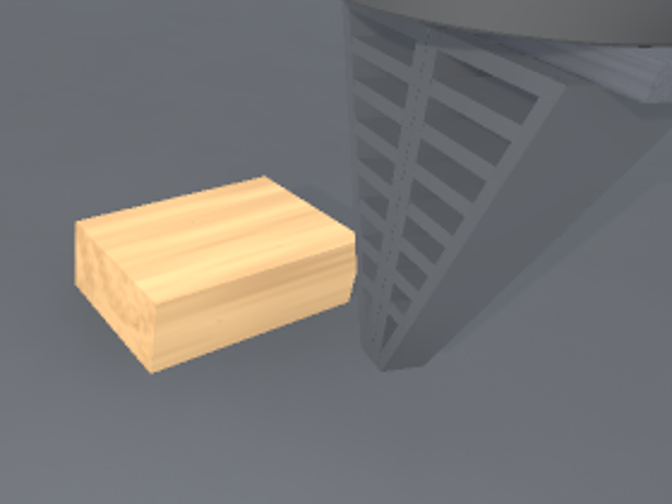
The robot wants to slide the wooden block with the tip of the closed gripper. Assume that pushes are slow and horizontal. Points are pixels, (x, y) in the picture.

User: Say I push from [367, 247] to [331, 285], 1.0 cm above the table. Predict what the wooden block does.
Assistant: It slides, and turns clockwise by about 20° (seen from above).
